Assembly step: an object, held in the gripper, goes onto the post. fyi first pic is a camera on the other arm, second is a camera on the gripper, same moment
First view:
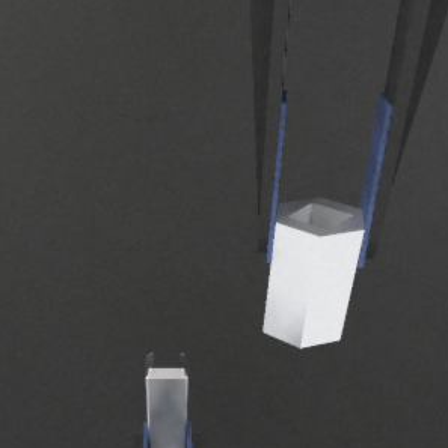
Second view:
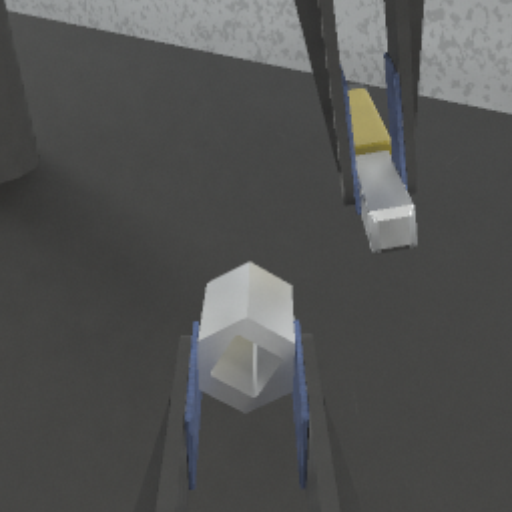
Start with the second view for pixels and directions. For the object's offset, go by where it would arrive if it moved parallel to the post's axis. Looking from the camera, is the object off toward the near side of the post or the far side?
Far side
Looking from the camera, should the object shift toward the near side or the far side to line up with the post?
Near side
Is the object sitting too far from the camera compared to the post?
Yes
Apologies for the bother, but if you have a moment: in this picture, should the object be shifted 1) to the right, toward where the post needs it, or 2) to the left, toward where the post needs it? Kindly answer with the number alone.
1
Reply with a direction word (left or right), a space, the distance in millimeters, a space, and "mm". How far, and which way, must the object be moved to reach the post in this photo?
right 31.9 mm
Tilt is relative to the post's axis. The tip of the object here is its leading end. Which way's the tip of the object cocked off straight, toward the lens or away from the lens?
Away
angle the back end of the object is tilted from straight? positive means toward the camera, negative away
+2°
